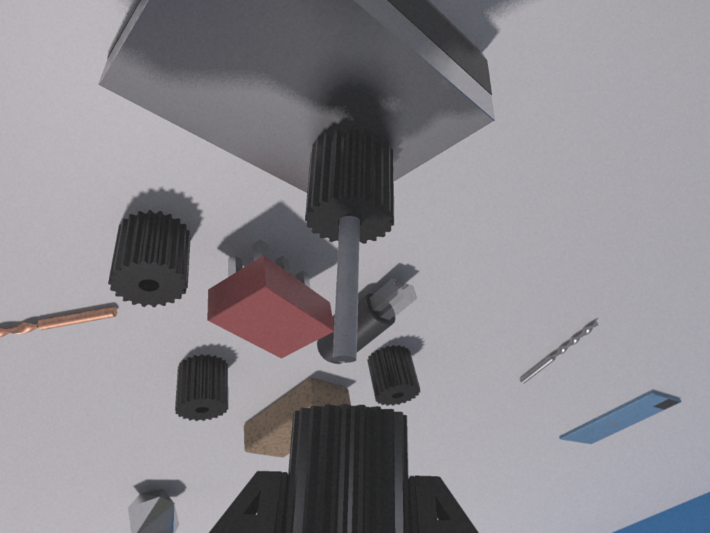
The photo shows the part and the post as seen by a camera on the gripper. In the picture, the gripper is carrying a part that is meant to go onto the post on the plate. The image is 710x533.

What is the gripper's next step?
Shift the part 1.6 mm to the left and 5.4 mm further from the camera. Then guide it straight on.
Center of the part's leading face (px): [350, 416]
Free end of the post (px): [344, 359]
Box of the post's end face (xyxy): [332, 355, 356, 362]
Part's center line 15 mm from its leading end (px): [347, 500]
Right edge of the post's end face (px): [356, 359]
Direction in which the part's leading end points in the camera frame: [0.03, -0.89, 0.46]
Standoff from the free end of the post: 13.2 mm
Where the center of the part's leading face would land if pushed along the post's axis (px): [352, 351]
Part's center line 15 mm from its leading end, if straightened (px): [347, 500]
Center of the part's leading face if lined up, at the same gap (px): [342, 421]
